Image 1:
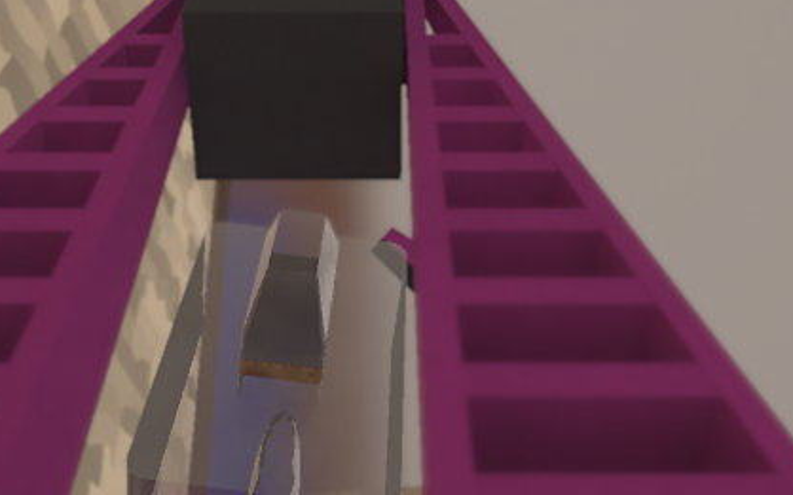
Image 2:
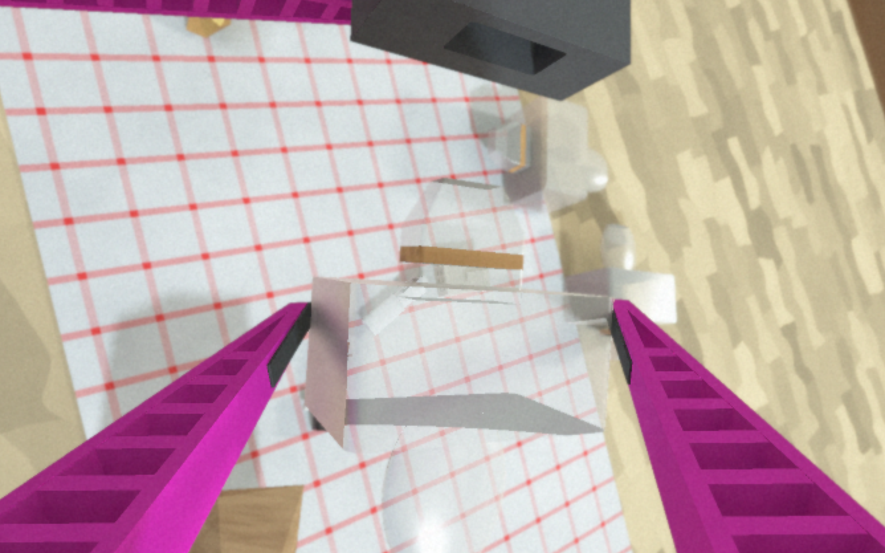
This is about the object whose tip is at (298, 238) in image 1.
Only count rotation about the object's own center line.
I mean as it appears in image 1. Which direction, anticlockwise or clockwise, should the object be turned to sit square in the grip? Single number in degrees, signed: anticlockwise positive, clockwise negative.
-29.2
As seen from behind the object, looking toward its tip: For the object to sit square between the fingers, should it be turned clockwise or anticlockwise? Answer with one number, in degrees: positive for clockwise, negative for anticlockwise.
-29.2
